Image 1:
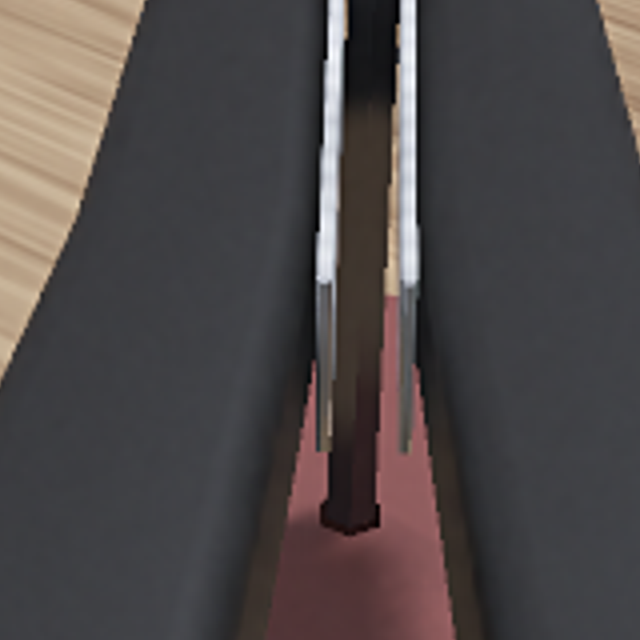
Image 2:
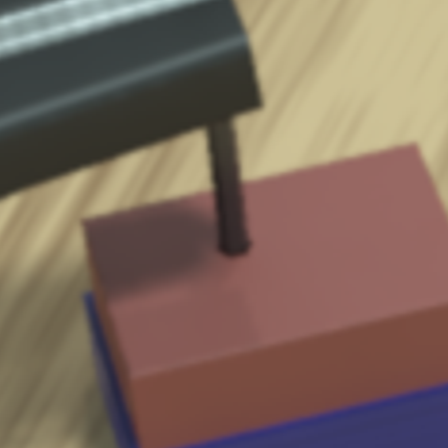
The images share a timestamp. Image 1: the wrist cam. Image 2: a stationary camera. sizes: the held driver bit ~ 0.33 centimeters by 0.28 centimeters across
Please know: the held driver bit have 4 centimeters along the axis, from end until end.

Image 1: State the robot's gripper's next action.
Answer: It's lined up and straight, so slide it straight in.
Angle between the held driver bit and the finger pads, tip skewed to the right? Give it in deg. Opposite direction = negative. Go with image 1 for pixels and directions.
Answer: -1
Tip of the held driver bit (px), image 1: (350, 512)
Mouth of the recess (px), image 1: (350, 514)
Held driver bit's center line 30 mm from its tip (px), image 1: (370, 62)
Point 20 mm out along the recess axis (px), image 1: (362, 223)
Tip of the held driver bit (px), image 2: (234, 244)
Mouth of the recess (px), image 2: (234, 245)
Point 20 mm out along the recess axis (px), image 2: (217, 106)
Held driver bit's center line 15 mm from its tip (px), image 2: (222, 141)
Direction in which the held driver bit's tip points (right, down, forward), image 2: [0.06, 0.67, 0.74]
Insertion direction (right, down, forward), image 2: [0.06, 0.67, 0.74]
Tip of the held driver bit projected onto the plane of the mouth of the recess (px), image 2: (234, 245)
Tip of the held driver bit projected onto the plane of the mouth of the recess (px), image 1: (350, 514)
